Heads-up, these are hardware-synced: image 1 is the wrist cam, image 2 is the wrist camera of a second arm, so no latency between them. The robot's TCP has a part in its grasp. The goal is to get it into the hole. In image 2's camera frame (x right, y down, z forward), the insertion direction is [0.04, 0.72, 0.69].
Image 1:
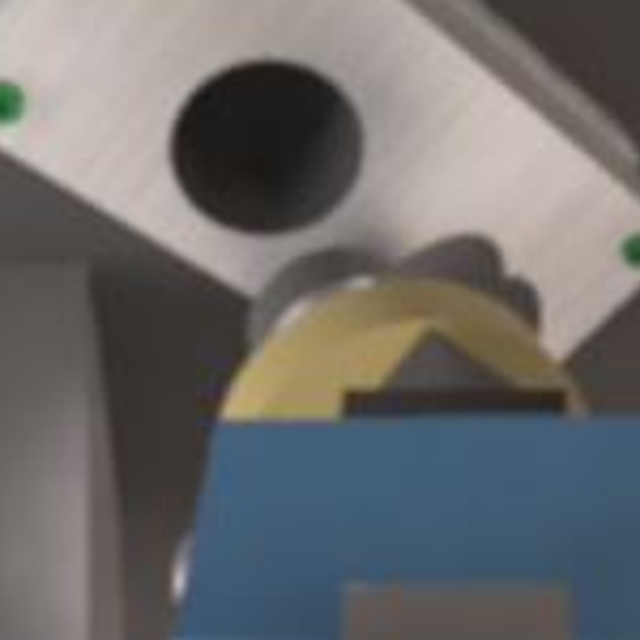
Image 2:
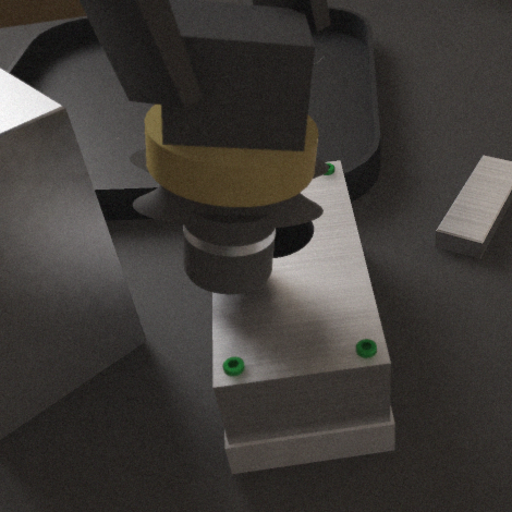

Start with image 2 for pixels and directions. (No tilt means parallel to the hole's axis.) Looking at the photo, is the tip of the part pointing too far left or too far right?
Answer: It's pointing too far left.
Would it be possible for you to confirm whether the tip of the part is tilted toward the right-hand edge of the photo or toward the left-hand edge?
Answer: It is tilted toward the left-hand edge.
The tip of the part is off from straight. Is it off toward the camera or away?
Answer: toward
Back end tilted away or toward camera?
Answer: away
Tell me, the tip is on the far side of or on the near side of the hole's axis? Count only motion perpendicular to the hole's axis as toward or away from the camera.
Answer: near side
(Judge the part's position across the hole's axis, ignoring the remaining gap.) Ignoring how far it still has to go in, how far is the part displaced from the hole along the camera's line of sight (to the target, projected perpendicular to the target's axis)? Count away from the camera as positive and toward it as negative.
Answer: -21.0 mm
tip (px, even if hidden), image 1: (333, 325)
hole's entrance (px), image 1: (268, 152)
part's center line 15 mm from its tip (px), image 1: (357, 371)
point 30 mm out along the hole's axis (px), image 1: (297, 277)
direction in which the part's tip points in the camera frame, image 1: [-0.29, -0.50, 0.82]
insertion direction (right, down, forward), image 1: [-0.22, -0.65, 0.73]
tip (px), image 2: (228, 268)
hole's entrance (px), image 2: (273, 231)
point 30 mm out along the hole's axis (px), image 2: (261, 150)
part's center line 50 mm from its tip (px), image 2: (234, 105)
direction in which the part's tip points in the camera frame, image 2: [-0.13, 0.78, 0.62]
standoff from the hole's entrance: 5.9 mm
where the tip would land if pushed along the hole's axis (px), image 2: (231, 283)
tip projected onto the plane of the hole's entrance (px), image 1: (327, 301)
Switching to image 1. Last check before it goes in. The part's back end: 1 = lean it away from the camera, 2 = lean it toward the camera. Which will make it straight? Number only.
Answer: 1
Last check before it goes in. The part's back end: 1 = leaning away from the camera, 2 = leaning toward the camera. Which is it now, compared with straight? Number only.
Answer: 2
